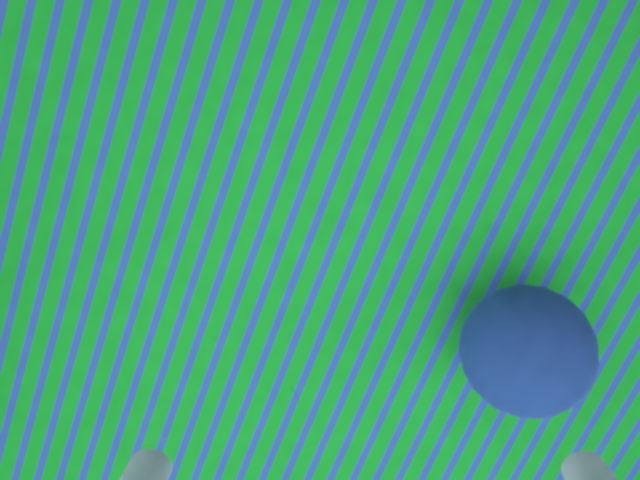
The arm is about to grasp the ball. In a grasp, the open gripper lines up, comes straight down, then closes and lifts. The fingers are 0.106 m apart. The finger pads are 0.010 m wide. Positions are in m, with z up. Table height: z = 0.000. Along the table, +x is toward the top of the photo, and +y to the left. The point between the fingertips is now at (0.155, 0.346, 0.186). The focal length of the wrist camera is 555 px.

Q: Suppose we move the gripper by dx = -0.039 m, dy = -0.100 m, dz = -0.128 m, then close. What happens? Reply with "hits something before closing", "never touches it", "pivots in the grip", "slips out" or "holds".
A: slips out

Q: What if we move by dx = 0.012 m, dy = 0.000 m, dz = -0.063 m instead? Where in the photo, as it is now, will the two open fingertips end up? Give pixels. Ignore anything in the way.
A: (215, 329) and (496, 329)

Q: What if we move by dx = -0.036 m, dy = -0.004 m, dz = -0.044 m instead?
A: (221, 470) and (510, 471)

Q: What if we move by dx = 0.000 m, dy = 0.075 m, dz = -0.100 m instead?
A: (66, 318) and (301, 318)

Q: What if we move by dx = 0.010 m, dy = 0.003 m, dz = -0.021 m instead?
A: (178, 391) and (525, 392)

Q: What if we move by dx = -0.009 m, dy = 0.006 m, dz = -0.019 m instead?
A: (173, 447) and (513, 449)
